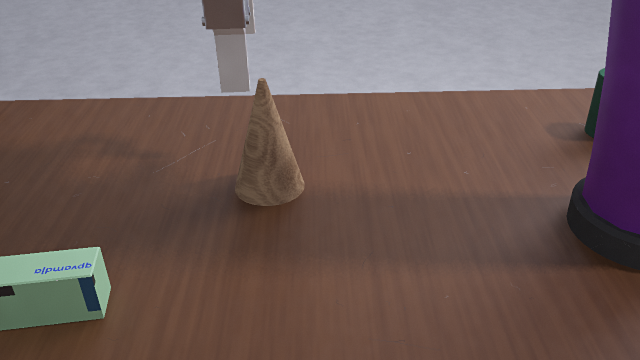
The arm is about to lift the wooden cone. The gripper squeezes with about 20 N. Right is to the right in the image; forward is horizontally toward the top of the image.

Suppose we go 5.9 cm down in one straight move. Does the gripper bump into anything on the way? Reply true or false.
false
